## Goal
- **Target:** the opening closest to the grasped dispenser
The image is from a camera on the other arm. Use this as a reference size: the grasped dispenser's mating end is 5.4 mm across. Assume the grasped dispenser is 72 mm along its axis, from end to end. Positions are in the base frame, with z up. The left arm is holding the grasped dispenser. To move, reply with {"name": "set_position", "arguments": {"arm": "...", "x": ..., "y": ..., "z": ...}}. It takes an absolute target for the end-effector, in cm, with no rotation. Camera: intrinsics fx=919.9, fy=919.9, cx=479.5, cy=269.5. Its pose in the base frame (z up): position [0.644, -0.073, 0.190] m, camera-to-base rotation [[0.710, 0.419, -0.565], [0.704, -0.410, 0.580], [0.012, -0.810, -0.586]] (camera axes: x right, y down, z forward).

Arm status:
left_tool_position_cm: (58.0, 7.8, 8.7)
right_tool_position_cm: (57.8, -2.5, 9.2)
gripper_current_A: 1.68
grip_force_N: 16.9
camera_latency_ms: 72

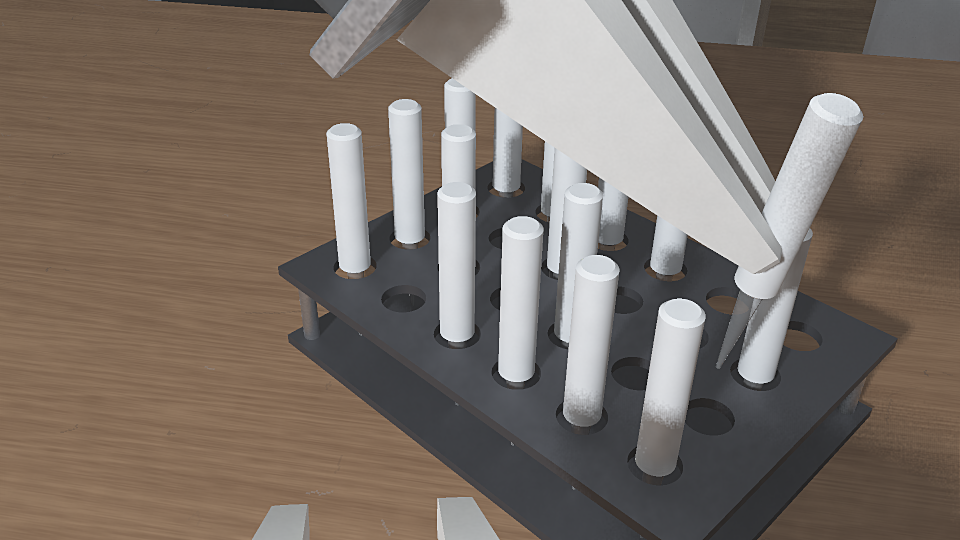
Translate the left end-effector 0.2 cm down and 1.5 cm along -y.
{"name": "set_position", "arguments": {"arm": "left", "x": 58.0, "y": 6.3, "z": 8.5}}
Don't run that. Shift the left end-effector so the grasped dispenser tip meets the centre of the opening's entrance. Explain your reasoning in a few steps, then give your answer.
Now at (58.0, 7.8, 8.7)
Move by (-0.1, 0.4, -1.9)
x: 58.0 - 0.1 = 57.9
y: 7.8 + 0.4 = 8.2
z: 8.7 - 1.9 = 6.8
So: {"name": "set_position", "arguments": {"arm": "left", "x": 57.9, "y": 8.2, "z": 6.8}}
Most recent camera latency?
72 ms
